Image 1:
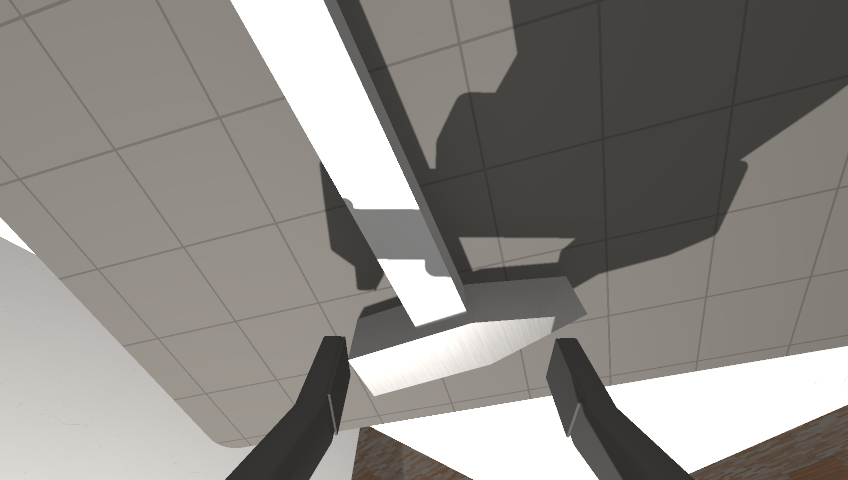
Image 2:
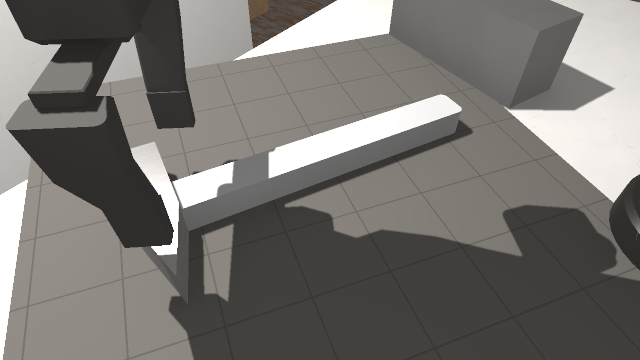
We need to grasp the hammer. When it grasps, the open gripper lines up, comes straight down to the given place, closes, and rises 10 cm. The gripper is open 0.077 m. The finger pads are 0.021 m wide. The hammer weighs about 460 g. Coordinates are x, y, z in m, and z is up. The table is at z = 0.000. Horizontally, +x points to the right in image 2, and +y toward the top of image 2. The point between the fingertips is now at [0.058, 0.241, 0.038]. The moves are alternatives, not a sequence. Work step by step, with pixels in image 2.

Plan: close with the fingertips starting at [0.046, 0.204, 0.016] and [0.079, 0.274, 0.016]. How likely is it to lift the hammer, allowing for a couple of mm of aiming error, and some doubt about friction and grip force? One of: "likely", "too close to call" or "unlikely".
Open fingertips: [133, 257] and [221, 163]
Their height above the table: 0.016 m
Way in: a finger hits the hammer at [235, 164].
Answer: unlikely

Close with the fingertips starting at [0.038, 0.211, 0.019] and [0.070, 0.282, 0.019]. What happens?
Open fingertips: [121, 241] and [208, 150]
Their height above the table: 0.019 m
Way in: clear.
The fingers overlap it by 0.007 m from their tips.
Width at the pads: 0.057 m
Once gripped, the pads press on it about 35° from head-on.
Weight: about 460 g
Center of mass: [177, 199], 0.010 m horizontally from the middle of where it's gripped
The pads can hold that.
Answer: It's held firmly, and lifts cleanly.

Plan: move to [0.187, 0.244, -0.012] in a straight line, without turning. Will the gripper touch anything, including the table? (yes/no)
Path of the gripper's tip: [164, 173] to [396, 230]
Height above the table: 0.038 m to -0.012 m
After 0.054 m, a finger hits the hammer at [280, 151].
Answer: yes
